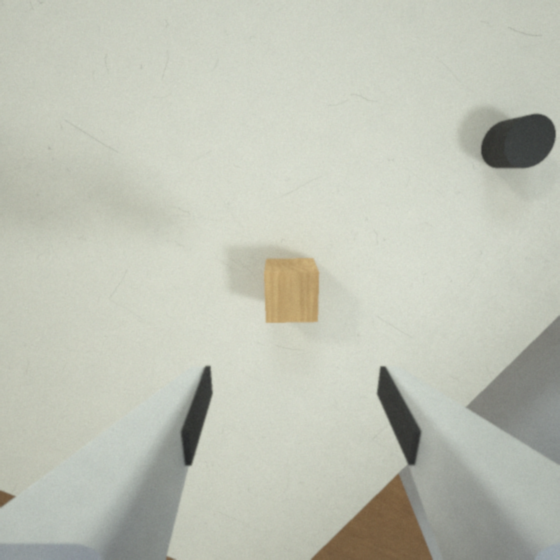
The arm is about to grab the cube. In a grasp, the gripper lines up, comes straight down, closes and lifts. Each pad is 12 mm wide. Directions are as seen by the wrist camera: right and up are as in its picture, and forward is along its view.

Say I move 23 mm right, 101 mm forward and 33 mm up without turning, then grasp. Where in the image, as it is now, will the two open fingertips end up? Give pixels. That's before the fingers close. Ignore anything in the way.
(279, 283) and (366, 283)

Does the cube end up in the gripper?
No
